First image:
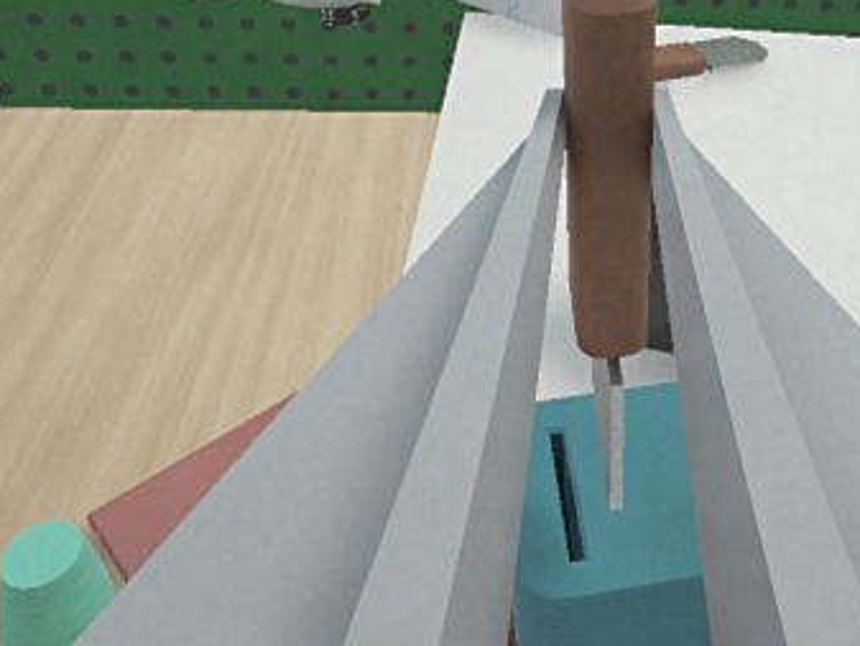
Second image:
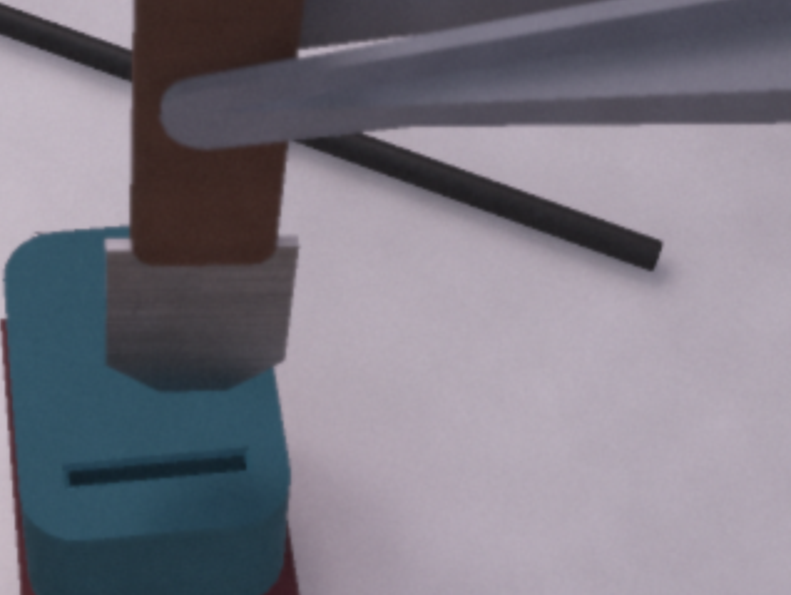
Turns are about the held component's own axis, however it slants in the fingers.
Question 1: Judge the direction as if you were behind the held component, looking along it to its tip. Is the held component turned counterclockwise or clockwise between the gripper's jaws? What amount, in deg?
7 deg counterclockwise
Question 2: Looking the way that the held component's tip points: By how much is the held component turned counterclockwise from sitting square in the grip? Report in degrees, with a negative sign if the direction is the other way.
7
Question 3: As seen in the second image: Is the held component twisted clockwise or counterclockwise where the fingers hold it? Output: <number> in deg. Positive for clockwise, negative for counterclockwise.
-7
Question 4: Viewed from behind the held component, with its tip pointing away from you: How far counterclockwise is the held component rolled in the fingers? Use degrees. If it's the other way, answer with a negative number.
7
